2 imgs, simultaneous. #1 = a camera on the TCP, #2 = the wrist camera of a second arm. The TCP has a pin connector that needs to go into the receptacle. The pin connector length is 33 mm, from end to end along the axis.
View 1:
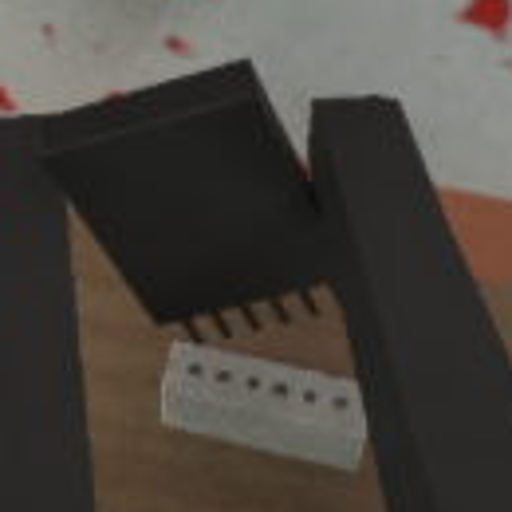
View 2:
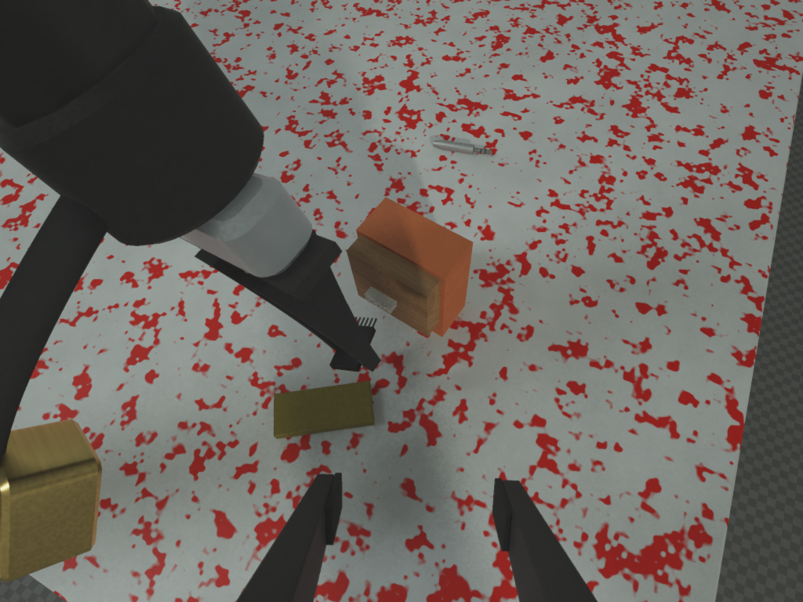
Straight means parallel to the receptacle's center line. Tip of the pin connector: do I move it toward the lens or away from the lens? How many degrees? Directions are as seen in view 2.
Toward the lens, 14°
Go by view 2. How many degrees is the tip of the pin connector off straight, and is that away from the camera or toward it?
14°, away from the camera
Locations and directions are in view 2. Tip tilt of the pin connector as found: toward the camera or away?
As found, the tip is tilted 14° away from the camera.
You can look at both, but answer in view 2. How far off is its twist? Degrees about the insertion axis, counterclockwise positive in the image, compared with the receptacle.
+19
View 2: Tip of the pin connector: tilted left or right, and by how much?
Left by 13°
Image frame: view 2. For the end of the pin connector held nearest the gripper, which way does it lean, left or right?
right
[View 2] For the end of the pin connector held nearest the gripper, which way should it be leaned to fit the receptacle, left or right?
left
